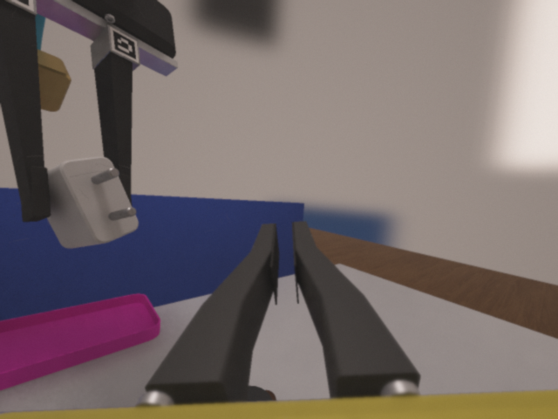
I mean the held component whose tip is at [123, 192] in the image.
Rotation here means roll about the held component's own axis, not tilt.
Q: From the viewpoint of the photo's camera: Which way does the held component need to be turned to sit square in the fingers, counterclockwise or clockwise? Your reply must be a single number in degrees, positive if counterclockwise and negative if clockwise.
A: -18
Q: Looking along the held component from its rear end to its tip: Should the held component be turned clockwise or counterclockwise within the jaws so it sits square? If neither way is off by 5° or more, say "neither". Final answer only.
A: counterclockwise
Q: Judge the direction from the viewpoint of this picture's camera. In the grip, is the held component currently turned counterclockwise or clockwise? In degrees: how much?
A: 18° counterclockwise
